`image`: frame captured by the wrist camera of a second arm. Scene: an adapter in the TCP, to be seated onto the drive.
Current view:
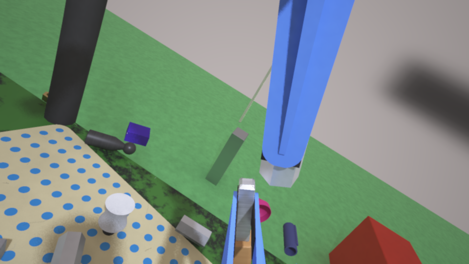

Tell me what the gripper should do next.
Swing the adapter's rear end 2° to the left and 3° away from the viewer, pivoting on its leading end. Shift the adapter 17 mm to the left and 3 mm toward the viewer. Then slide it straight on.
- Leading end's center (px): (278, 174)
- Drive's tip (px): (247, 181)
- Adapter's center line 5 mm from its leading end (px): (280, 168)
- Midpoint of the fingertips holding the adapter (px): (281, 151)
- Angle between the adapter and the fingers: 0°
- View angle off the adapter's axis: 50°
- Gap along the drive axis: 6 mm
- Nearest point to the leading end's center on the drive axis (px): (248, 173)
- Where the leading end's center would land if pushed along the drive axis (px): (277, 182)
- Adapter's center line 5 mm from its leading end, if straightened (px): (279, 167)
